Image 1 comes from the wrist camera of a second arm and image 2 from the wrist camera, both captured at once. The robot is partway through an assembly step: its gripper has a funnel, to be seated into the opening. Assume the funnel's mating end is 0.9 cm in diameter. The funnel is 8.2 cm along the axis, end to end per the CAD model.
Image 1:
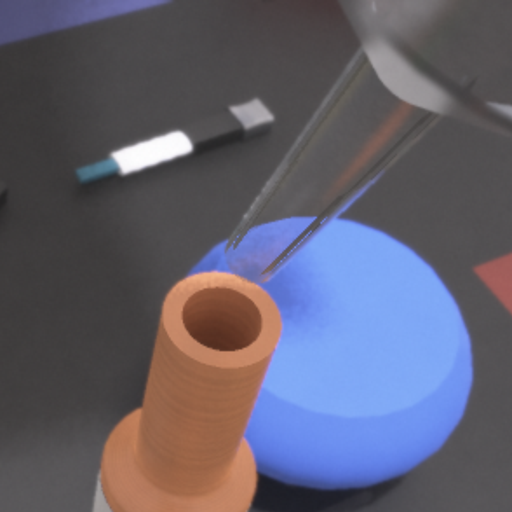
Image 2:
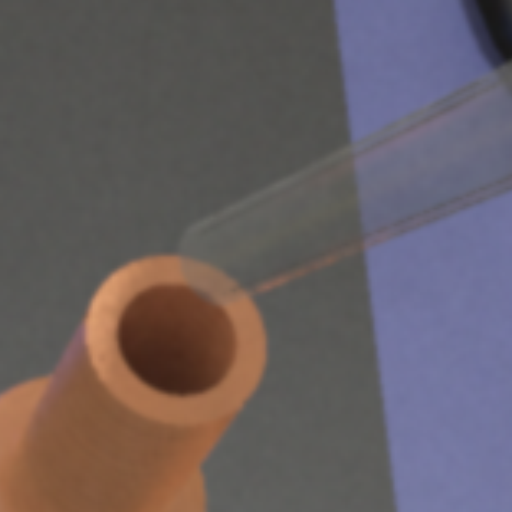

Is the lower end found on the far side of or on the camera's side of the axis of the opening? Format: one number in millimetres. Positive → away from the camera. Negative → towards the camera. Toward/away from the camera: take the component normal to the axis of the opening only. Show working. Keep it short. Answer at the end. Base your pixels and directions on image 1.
Image 1: lower end at [253, 255], opening at [222, 318]
Image 2: lower end at [214, 263], opening at [177, 339]
Let g be the gap along the axis, d the offset away from image 1's camera, and s the offset to the right in image 1
s ≈ 1.5 mm
In image 1 it looks 8.3 mm out along the axis: 0.64 g + 0.77 d - 0.01 s = 8.3
In image 2 it looks -0.8 mm across the axis (right is positive): -0.99 d + 0.17 s = -0.8
Solving: g = 11.7 mm, d = 1.1 mm
Answer: +1.1

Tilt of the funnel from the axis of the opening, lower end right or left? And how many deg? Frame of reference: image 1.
Left, 10°

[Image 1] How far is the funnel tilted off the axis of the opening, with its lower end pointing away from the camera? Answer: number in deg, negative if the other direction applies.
+20
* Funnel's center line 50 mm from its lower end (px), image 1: [443, 32]
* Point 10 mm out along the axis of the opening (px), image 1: [236, 267]
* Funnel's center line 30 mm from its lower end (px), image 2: [453, 153]
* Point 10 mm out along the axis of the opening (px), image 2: [207, 292]
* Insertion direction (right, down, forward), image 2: [-0.37, 0.43, 0.82]
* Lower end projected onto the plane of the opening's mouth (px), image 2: [179, 319]
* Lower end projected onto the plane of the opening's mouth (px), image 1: [235, 315]
